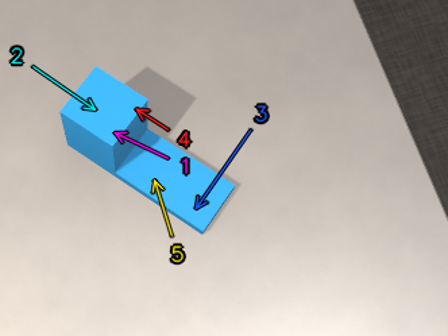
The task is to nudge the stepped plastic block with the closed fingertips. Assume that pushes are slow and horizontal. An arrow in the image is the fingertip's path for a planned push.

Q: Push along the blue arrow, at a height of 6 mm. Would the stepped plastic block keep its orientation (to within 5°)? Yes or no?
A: No
